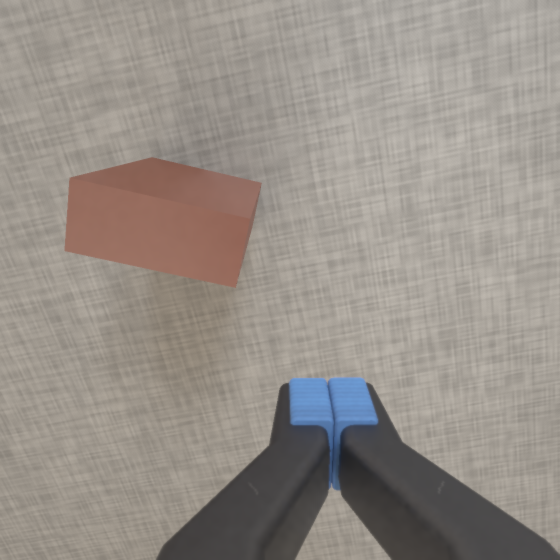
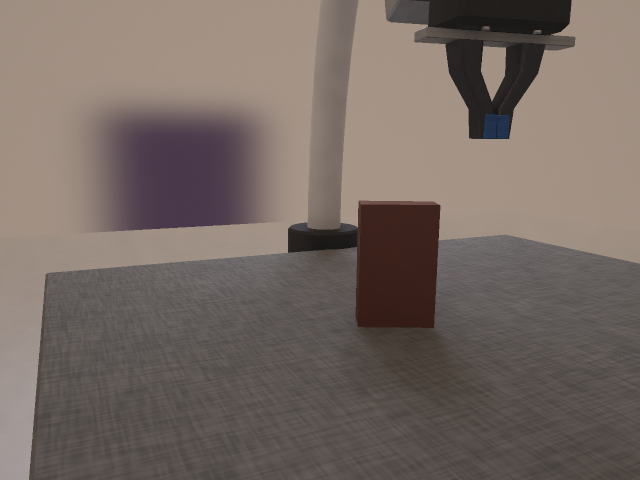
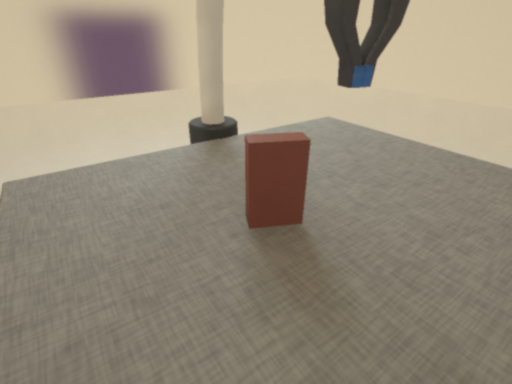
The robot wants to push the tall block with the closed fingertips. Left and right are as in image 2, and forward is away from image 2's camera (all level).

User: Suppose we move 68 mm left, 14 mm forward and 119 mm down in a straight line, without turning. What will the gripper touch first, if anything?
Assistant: The tall block
